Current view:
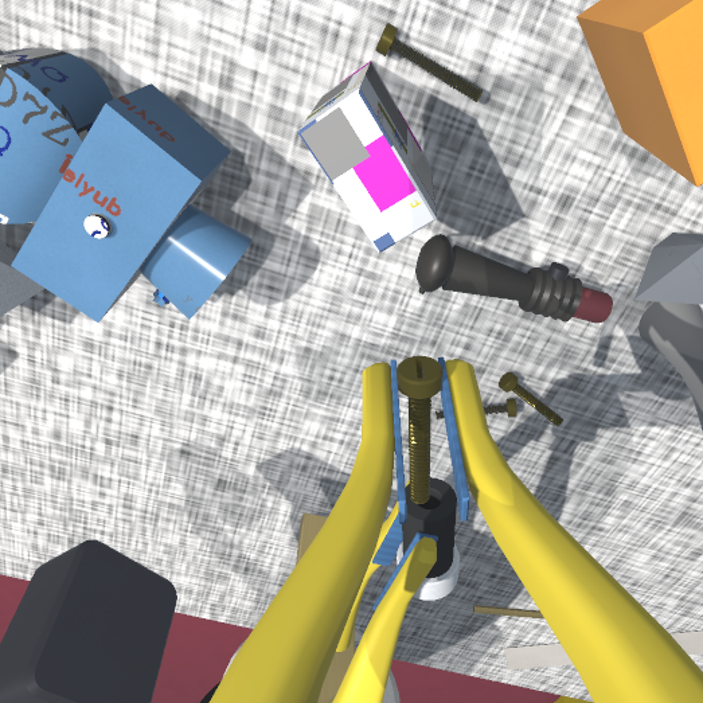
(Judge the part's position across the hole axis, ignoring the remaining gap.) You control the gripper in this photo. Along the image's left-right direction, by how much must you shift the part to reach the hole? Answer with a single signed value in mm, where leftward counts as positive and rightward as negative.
-2 mm
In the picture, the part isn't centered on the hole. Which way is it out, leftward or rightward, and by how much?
Leftward, 2 mm
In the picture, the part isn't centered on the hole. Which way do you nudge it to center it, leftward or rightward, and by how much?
Rightward, 2 mm
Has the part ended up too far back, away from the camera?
No
